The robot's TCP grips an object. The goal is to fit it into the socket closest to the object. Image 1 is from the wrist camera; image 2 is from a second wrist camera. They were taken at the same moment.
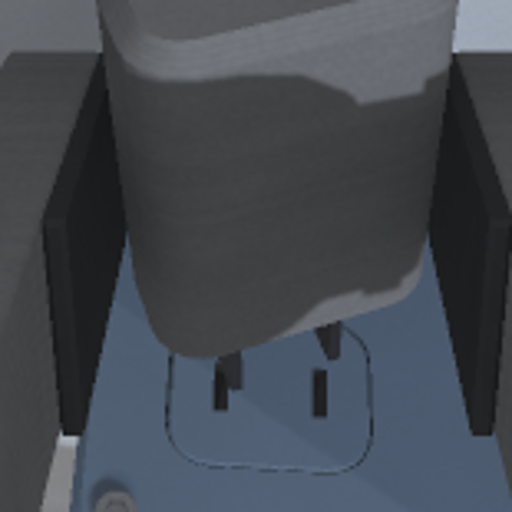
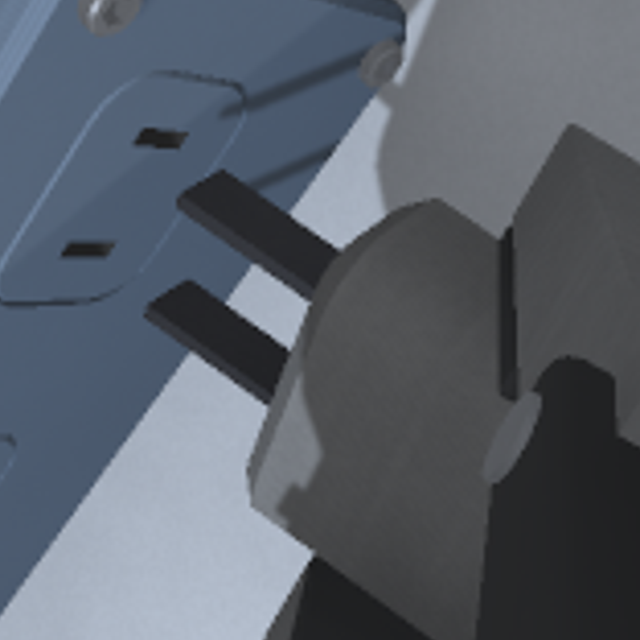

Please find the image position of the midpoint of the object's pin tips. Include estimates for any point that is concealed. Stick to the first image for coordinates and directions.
(277, 356)
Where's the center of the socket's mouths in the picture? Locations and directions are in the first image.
(270, 389)
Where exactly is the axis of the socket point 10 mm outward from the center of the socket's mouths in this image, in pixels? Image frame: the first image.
(281, 356)
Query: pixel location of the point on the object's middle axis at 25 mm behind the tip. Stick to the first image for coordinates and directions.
(277, 228)
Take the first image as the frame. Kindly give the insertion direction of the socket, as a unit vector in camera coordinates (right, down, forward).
[-0.14, 0.58, 0.80]
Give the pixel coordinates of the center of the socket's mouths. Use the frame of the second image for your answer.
(124, 195)
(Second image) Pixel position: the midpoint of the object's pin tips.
(180, 242)
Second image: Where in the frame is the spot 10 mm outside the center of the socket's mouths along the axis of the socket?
(196, 272)
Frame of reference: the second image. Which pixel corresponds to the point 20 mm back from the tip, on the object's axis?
(359, 370)
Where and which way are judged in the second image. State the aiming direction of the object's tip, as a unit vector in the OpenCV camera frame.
[-0.81, -0.58, 0.12]
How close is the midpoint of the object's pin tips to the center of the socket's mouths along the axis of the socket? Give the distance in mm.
6 mm
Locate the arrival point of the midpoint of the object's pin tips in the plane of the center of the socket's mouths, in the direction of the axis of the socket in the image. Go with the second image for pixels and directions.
(136, 195)
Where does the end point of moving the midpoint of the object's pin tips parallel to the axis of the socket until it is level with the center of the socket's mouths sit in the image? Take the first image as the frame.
(270, 377)
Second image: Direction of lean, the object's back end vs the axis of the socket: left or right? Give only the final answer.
right
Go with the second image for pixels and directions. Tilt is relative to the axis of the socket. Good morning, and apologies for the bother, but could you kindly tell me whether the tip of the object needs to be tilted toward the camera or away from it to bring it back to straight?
Away
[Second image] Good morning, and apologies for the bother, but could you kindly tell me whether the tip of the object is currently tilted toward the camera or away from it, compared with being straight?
Toward
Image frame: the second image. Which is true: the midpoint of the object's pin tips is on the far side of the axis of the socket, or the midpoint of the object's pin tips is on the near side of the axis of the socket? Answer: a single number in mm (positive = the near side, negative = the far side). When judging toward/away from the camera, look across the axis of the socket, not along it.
-2
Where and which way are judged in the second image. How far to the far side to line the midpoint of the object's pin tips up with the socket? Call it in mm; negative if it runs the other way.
-2
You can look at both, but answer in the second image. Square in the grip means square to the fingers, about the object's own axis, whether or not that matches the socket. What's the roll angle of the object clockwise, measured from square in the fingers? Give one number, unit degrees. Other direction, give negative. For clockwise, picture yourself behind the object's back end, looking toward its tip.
-20
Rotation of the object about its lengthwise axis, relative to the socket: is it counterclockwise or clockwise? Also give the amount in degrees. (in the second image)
20° counterclockwise
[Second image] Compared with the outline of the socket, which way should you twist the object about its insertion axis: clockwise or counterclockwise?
Twist it clockwise.
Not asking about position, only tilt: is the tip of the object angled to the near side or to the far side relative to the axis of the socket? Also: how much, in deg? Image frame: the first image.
6° to the near side
